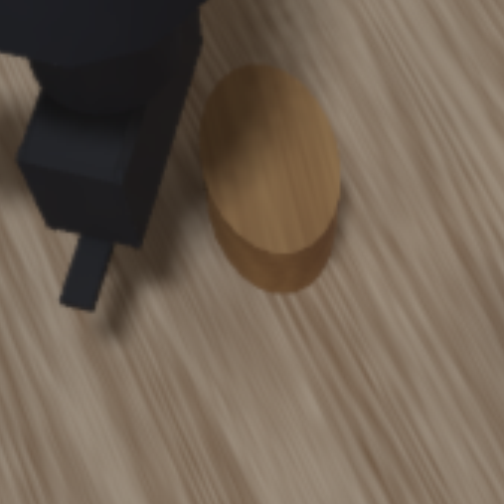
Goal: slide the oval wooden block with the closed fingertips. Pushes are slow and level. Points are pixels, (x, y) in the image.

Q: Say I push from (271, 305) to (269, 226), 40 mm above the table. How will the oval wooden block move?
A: It slides along with almost no turn.
